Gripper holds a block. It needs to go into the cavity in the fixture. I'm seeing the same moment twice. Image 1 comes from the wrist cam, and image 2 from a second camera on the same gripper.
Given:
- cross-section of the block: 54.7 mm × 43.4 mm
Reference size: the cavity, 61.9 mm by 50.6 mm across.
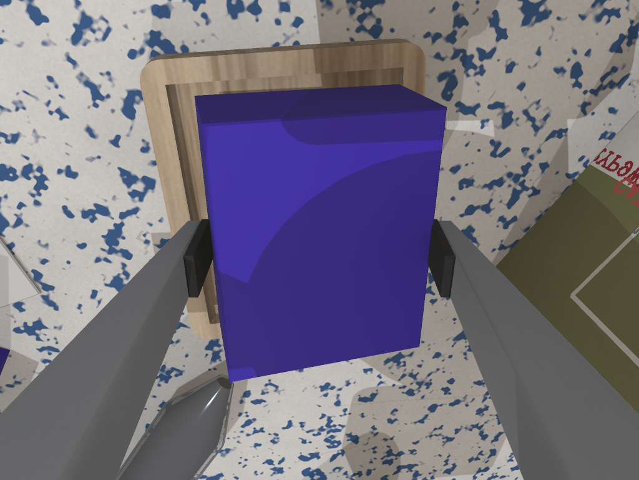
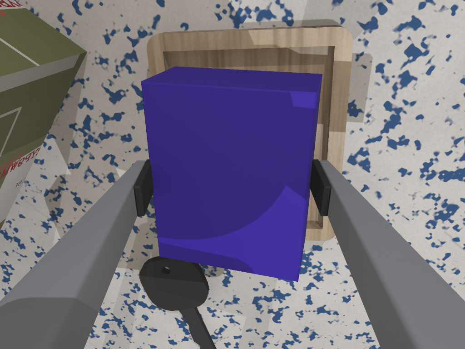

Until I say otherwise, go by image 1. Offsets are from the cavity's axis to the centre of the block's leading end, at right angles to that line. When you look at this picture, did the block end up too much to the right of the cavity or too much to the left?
right
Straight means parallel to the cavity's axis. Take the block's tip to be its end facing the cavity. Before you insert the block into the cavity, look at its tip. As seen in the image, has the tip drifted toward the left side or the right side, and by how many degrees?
The left side, 8 degrees
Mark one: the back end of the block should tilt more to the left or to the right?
left
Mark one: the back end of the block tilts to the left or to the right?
right
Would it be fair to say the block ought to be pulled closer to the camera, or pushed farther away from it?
pushed
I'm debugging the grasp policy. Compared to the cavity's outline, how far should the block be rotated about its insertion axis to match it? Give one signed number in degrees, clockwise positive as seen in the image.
-3°
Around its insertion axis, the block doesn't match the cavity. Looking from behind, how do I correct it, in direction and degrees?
Counter-clockwise by 3°
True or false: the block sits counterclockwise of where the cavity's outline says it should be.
False.
